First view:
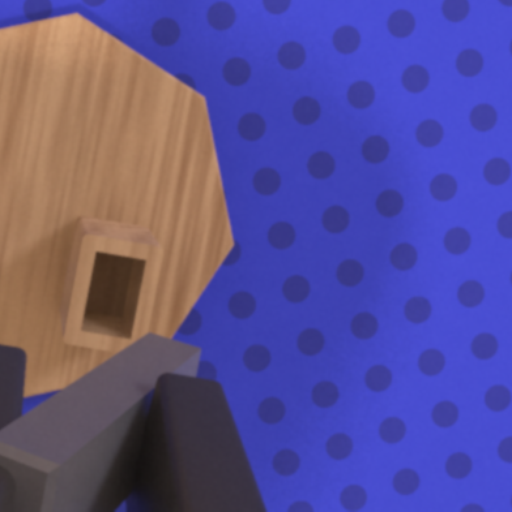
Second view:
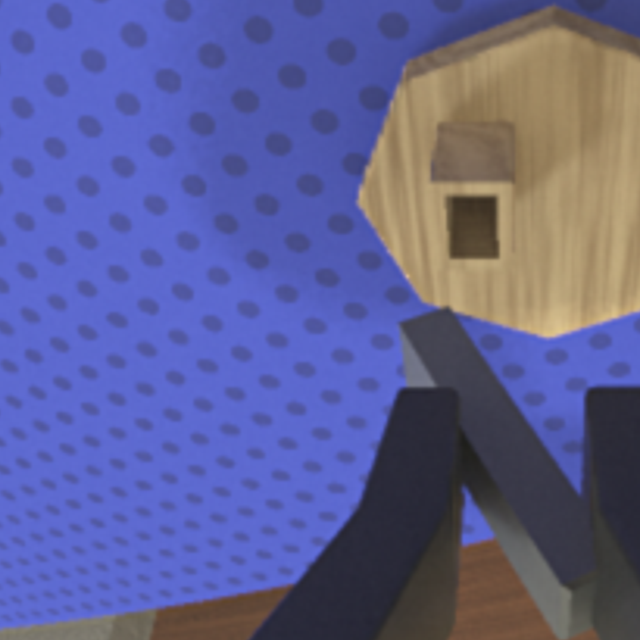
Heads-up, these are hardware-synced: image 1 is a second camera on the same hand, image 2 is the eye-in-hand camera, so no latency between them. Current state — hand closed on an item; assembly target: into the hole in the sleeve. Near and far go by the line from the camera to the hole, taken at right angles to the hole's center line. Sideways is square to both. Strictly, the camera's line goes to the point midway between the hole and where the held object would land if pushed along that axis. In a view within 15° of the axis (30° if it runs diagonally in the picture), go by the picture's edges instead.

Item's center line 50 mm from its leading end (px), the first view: [29, 500]
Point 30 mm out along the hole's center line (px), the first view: [130, 341]
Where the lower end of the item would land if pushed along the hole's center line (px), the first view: [141, 321]

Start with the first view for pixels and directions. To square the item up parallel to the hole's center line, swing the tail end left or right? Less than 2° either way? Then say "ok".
Right

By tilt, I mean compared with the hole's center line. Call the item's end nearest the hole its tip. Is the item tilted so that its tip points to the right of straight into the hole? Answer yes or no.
yes
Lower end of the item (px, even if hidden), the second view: [425, 343]
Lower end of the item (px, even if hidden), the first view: [168, 383]
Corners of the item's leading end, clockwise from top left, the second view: [401, 321], [441, 308], [447, 364], [409, 377]

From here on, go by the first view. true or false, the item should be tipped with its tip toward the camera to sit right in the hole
true

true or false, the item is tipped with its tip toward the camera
false
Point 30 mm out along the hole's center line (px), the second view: [466, 337]
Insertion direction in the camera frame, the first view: [-0.05, -0.07, 1.00]

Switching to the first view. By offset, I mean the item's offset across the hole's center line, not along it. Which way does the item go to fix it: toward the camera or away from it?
Toward the camera, 7 mm.

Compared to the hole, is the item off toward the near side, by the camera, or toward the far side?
Toward the far side, 7 mm.
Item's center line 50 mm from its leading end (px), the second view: [573, 575]

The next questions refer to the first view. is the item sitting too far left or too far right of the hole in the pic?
too far right

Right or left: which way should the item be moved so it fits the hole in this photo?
left
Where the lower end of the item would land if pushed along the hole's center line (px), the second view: [438, 211]
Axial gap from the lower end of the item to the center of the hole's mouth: 3.5 cm

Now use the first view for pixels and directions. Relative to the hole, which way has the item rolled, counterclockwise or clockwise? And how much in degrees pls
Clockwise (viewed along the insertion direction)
0°
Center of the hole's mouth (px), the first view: [113, 295]
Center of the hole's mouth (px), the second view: [472, 227]

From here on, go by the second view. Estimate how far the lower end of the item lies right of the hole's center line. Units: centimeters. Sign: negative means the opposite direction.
-0.7

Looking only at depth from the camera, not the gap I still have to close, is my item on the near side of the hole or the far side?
It's on the near side.
